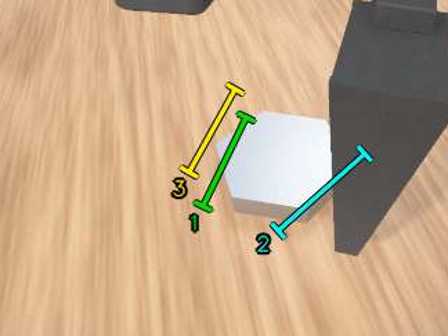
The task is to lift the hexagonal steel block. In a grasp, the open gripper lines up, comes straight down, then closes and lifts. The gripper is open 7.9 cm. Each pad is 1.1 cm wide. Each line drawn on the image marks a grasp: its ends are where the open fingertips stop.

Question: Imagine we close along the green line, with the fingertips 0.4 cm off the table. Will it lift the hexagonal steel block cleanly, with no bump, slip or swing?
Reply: No.
